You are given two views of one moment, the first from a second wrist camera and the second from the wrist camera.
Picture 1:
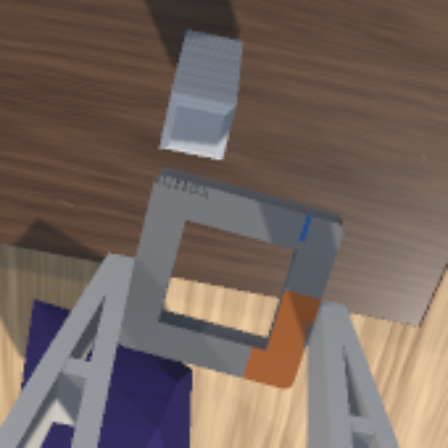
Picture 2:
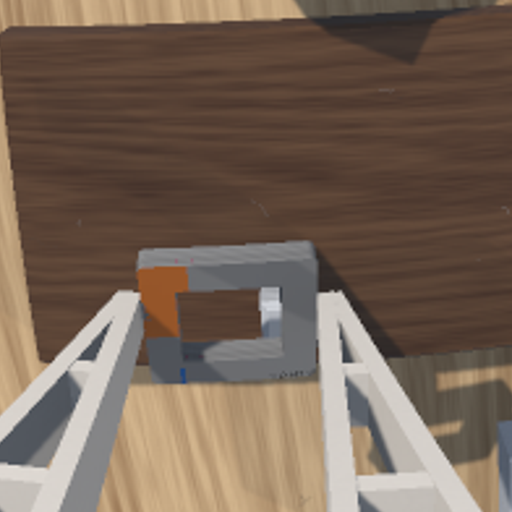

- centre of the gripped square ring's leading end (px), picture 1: [228, 275]
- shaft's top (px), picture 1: [196, 130]
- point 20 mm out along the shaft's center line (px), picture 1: [182, 213]
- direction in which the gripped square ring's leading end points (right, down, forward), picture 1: [0.02, -0.42, 0.91]
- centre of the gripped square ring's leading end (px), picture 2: [229, 306]
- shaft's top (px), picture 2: [288, 327]
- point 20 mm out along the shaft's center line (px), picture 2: [288, 394]
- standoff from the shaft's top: 14.2 mm
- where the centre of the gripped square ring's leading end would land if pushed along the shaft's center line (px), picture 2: [234, 264]
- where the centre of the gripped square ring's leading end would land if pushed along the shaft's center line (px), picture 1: [233, 214]

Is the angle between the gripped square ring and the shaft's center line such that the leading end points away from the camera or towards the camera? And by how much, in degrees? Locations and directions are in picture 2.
15.0 degrees towards

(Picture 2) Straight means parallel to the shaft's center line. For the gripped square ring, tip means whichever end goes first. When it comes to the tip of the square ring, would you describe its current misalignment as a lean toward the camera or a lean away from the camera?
Toward

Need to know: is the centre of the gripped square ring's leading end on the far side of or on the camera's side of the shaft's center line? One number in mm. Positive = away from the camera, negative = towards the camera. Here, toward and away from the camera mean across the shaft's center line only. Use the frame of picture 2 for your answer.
-11.0

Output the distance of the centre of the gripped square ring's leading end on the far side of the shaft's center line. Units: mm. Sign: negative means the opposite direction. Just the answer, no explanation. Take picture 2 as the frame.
-11.0

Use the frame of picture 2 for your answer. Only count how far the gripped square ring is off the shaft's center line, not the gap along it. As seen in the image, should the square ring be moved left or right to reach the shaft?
Right

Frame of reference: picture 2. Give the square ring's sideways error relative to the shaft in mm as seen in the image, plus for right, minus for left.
-9.0 mm

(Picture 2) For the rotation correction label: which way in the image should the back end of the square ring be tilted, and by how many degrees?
Left, 6.7°
